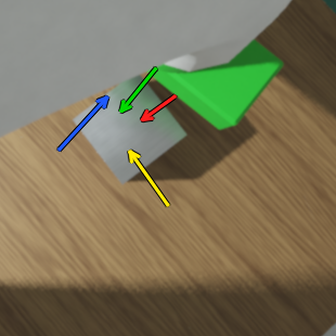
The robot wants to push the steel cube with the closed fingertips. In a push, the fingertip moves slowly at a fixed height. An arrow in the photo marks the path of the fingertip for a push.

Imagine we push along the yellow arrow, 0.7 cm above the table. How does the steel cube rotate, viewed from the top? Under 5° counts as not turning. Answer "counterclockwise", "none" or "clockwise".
clockwise
